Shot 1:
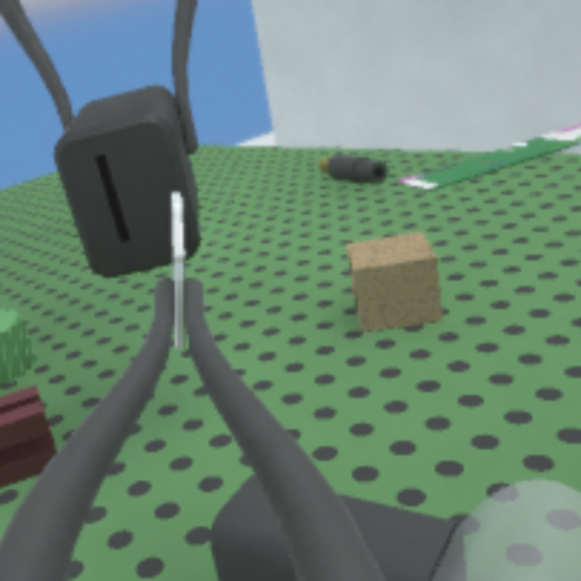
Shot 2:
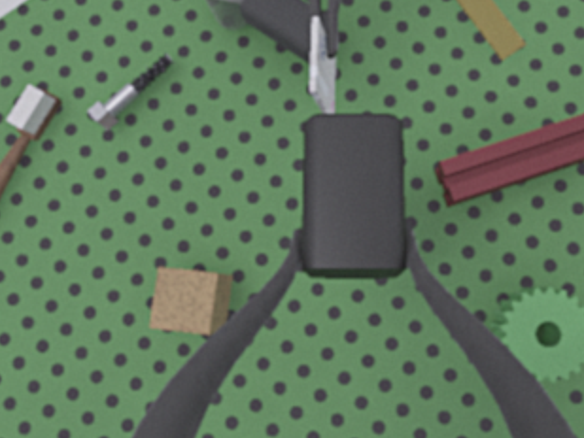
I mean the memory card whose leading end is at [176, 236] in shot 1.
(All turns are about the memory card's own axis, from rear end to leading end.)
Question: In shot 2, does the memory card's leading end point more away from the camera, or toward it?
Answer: toward
